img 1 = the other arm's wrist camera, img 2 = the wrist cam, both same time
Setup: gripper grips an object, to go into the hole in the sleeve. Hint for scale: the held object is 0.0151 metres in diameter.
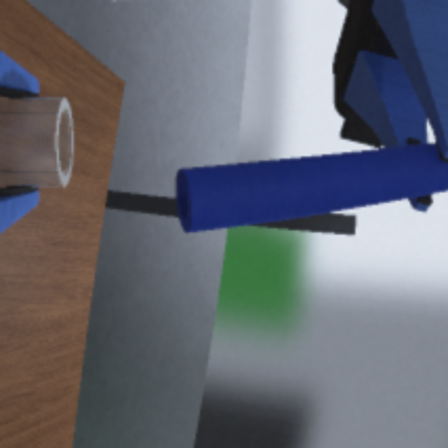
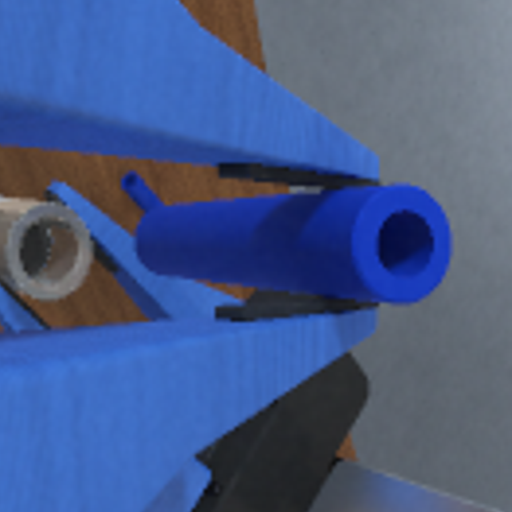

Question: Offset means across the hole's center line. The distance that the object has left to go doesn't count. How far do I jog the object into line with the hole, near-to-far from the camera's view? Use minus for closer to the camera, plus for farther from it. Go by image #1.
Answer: +7.8 mm

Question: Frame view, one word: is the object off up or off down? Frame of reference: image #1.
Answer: down

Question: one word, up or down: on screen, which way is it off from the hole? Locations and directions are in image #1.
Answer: down

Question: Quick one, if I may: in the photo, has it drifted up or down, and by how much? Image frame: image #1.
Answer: Down, 14.1 mm

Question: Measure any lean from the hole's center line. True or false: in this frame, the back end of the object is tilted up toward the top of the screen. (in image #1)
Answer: True

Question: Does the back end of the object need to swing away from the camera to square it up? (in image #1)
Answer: No

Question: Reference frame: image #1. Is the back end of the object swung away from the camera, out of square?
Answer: Yes
